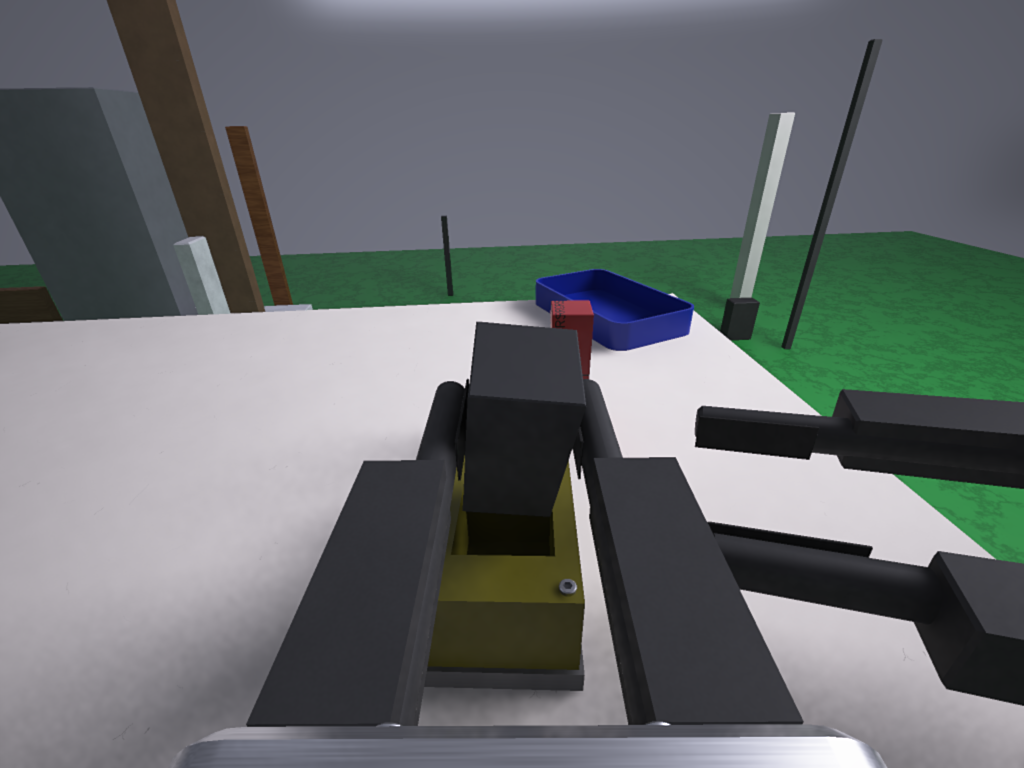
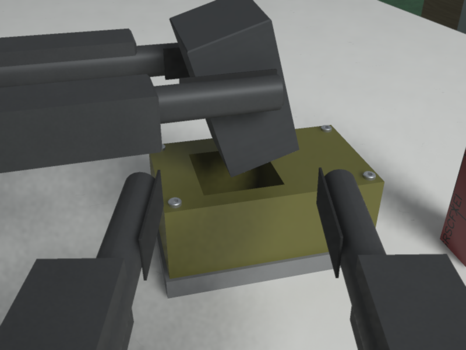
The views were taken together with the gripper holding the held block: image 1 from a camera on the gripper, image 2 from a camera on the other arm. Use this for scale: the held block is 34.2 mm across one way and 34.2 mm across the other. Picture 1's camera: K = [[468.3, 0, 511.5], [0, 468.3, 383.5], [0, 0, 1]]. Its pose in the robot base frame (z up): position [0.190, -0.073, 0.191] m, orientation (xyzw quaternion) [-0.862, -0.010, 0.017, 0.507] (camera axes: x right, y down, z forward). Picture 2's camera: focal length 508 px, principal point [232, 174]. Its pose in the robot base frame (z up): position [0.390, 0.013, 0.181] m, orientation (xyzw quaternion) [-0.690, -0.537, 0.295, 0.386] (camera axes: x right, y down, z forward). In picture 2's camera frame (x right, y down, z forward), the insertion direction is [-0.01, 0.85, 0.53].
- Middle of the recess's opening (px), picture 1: [505, 517]
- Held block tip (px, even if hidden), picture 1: [507, 476]
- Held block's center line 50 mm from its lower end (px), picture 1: [521, 396]
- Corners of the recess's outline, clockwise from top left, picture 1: [463, 484], [551, 485], [555, 556], [450, 554]
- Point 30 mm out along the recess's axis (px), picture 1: [503, 459]
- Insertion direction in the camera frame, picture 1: [0.02, 0.87, 0.49]
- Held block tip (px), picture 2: [253, 143]
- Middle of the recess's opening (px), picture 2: [234, 168]
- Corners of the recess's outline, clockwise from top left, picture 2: [188, 154], [260, 145], [284, 184], [203, 195]
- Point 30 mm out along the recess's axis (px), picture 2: [235, 113]
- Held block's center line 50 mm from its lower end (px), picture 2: [227, 55]
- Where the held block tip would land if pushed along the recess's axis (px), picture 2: [252, 167]
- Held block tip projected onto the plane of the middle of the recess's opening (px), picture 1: [508, 501]
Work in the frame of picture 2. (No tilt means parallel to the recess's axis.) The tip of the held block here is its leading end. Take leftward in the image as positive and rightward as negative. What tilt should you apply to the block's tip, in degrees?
14°
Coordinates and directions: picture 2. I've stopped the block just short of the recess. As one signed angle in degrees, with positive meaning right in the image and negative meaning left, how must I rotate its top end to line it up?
14°
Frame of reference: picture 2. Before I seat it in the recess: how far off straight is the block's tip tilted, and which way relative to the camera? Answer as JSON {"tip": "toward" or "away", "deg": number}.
{"tip": "away", "deg": 12}
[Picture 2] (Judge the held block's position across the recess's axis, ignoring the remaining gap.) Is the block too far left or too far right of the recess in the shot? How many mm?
Right, 9 mm
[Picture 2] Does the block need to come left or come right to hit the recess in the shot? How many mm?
Left, 9 mm
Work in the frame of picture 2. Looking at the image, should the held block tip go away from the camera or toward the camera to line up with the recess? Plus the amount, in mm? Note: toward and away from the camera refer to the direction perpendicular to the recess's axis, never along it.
Toward, 2 mm
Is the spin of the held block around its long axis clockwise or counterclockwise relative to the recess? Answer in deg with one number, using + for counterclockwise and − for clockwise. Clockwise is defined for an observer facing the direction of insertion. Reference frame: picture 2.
2
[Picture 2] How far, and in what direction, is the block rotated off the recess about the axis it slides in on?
2 degrees counterclockwise
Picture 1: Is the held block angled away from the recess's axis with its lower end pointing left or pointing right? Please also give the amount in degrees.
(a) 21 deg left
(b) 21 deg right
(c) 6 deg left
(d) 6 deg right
c
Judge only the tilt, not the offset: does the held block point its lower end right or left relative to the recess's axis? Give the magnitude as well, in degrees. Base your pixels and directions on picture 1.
Left, 6 deg
